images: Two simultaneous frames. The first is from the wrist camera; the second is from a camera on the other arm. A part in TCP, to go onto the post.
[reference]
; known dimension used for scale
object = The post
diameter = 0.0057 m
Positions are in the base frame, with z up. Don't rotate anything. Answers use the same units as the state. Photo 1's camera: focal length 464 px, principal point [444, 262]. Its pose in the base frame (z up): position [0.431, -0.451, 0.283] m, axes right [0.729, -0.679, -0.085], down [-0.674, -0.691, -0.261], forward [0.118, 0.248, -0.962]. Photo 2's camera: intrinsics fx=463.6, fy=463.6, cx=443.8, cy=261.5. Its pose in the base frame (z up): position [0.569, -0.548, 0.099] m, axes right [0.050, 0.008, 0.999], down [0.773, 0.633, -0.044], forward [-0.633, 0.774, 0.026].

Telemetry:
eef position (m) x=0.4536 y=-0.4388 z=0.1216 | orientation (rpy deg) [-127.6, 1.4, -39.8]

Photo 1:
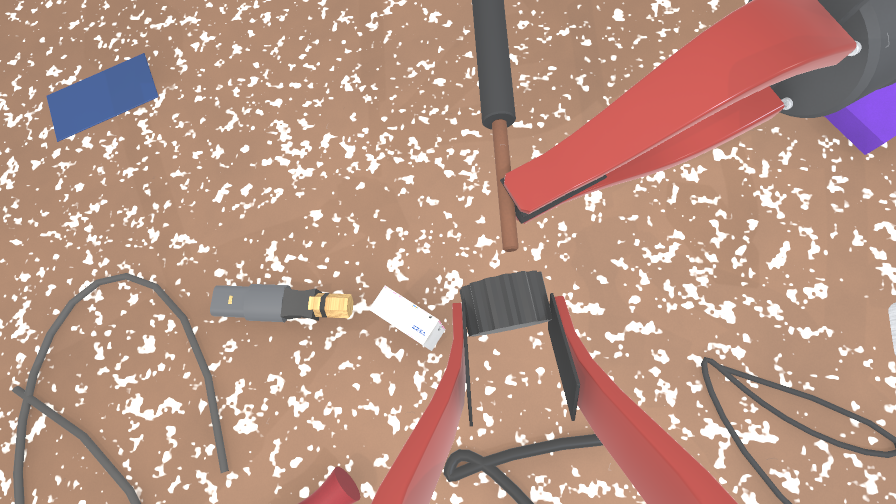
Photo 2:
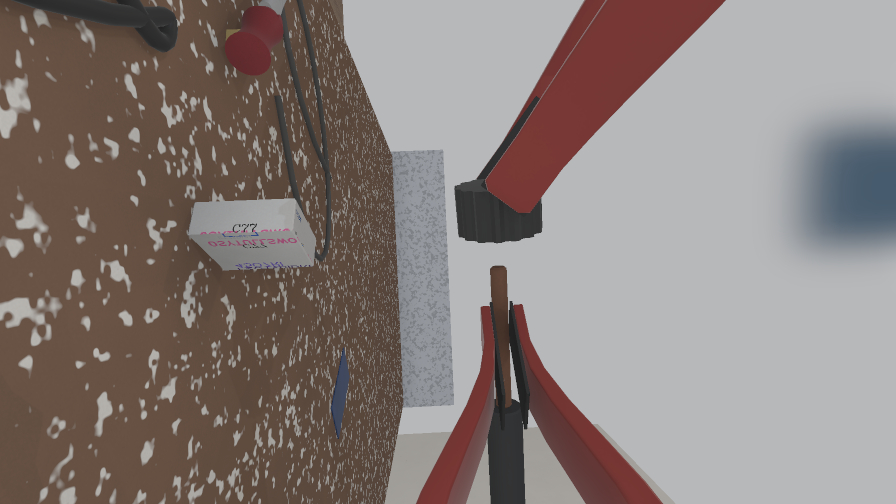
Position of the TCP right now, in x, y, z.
x=0.4536 y=-0.4388 z=0.1216
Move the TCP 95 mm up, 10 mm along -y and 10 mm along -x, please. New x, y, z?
x=0.4436 y=-0.4488 z=0.2166
